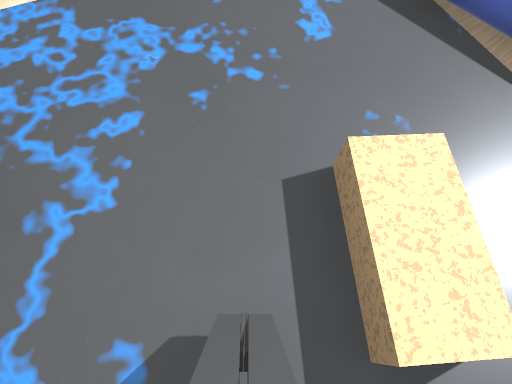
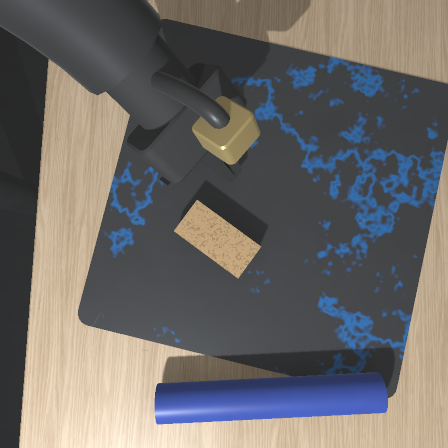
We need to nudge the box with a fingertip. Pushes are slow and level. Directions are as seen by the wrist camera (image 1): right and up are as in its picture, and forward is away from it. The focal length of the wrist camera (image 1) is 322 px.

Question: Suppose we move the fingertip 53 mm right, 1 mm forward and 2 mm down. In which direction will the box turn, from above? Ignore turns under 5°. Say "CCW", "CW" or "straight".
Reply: CCW

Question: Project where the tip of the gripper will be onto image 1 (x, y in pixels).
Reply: (412, 326)

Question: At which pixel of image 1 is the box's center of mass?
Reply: (409, 240)

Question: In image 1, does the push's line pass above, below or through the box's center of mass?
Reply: Below it

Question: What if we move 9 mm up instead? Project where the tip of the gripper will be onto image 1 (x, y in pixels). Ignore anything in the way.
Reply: (244, 292)
